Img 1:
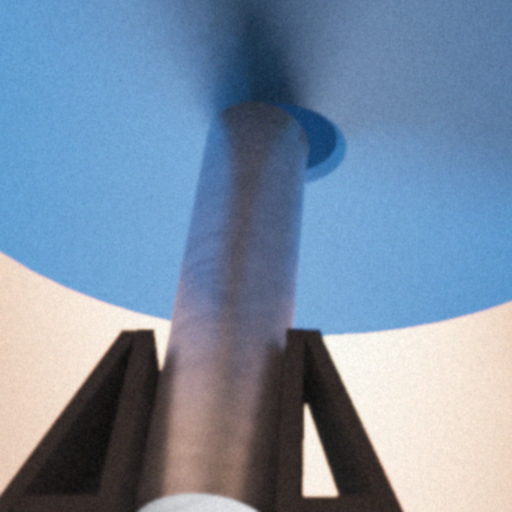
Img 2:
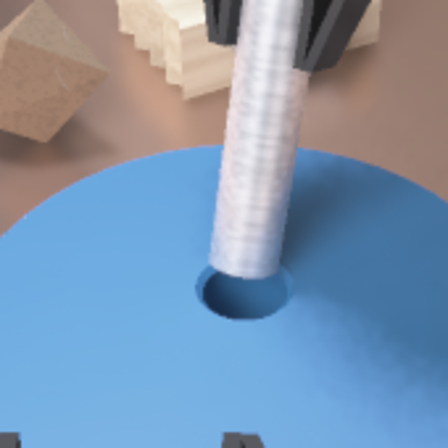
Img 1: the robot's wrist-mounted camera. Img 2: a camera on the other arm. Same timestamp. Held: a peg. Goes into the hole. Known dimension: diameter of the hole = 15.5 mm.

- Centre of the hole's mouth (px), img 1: (276, 147)
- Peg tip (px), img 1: (257, 145)
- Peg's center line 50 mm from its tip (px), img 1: (213, 461)
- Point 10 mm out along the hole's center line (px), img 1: (273, 213)
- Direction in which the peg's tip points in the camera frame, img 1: [0.03, -0.70, 0.71]
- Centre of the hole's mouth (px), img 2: (244, 287)
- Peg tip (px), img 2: (243, 263)
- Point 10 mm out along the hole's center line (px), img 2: (244, 243)
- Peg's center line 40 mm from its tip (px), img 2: (276, 38)
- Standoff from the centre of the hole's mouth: 2.2 mm
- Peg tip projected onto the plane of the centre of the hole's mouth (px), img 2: (243, 272)
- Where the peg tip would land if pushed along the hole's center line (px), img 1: (257, 131)
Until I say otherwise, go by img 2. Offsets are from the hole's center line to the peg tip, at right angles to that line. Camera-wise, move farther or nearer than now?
Nearer
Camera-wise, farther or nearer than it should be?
Farther
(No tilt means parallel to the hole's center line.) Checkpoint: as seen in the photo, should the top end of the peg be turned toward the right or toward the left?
left
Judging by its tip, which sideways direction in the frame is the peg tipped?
Left
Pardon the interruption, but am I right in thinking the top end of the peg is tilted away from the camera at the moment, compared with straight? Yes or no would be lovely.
Yes
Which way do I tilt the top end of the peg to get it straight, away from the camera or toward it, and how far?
Toward the camera, 17 degrees
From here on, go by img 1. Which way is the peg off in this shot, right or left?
It's off to the left.
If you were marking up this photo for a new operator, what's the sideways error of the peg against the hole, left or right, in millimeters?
Left, 2.4 mm
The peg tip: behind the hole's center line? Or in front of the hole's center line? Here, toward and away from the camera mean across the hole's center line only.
In front
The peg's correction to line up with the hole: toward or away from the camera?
Away
